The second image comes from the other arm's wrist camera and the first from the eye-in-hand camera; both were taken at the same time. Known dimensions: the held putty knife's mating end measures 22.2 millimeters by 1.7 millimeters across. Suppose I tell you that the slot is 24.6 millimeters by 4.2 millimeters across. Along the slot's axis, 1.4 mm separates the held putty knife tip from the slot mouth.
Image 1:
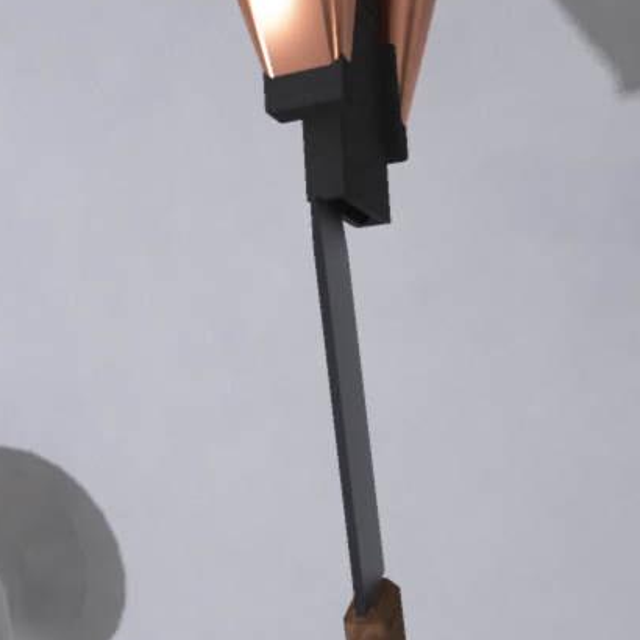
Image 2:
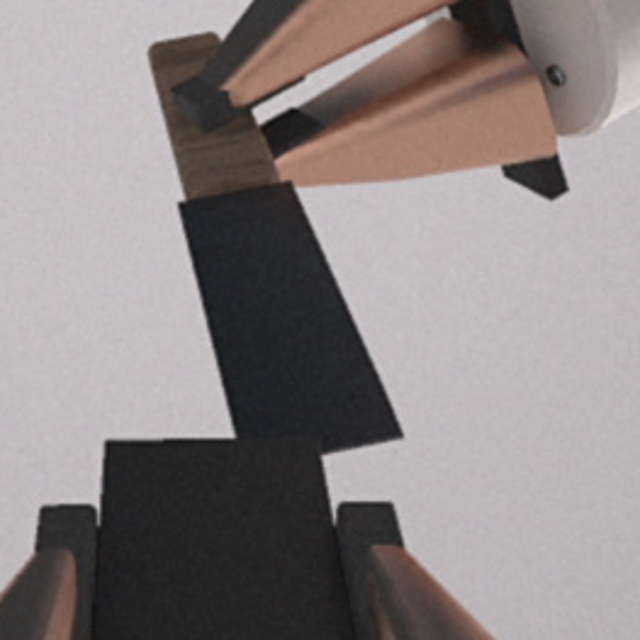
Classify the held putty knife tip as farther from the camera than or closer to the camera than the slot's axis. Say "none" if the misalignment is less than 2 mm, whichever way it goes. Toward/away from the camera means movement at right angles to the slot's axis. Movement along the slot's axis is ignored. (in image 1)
Closer
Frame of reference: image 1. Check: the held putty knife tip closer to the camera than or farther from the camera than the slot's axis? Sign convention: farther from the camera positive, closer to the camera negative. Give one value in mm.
-14.4
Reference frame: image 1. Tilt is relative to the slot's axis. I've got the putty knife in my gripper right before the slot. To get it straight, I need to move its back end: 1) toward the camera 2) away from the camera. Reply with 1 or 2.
1
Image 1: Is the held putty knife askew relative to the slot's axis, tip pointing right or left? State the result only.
Left
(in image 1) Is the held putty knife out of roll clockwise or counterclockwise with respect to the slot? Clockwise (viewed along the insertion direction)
Clockwise
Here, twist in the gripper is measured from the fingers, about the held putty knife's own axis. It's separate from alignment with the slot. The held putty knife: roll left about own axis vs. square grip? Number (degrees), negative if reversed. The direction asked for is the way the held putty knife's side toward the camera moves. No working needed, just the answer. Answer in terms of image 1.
12.4
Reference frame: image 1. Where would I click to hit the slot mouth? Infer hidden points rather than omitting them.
(352, 212)
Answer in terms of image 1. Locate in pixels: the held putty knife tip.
(326, 203)
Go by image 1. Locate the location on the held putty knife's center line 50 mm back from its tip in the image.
(358, 478)
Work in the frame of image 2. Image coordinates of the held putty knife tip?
(324, 452)
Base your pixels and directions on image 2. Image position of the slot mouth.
(211, 463)
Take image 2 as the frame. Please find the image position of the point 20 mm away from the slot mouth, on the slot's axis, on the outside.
(205, 370)
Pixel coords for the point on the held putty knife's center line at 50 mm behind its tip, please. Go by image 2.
(255, 253)
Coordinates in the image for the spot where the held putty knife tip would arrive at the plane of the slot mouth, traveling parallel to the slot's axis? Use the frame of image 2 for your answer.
(325, 459)
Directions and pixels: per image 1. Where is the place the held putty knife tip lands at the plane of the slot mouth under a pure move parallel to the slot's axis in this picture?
(326, 195)
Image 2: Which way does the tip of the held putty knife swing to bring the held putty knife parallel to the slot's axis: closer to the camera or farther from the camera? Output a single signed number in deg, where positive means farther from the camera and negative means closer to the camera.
-1.9
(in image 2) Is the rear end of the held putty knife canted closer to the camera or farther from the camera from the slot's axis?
Closer
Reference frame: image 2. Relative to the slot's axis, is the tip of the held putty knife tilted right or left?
Right
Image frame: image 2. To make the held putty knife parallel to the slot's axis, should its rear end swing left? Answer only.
No
